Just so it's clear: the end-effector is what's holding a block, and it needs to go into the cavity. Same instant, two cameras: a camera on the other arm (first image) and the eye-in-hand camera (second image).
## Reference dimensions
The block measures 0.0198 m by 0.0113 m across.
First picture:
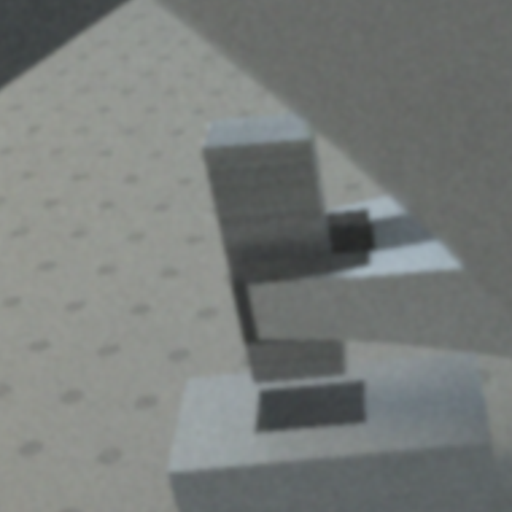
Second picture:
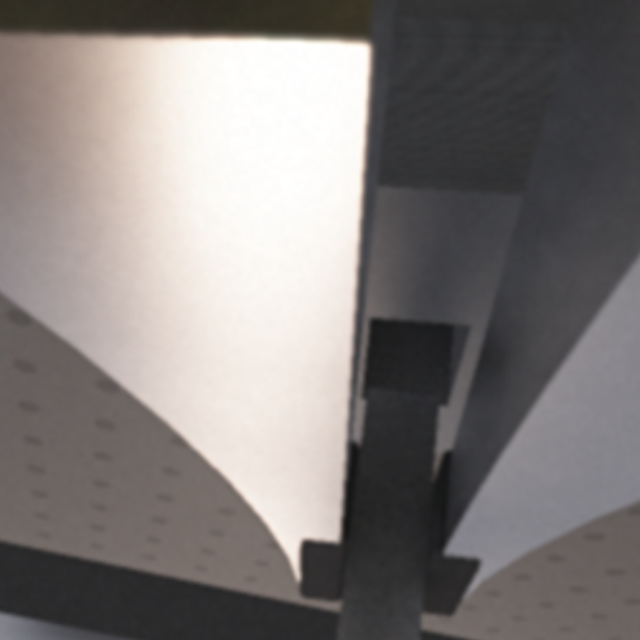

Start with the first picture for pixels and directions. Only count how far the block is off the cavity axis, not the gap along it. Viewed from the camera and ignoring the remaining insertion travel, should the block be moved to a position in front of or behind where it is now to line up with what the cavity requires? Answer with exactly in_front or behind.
in_front
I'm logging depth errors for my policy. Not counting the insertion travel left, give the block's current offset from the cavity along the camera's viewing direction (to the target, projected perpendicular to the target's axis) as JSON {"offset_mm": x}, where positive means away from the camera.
{"offset_mm": 1}
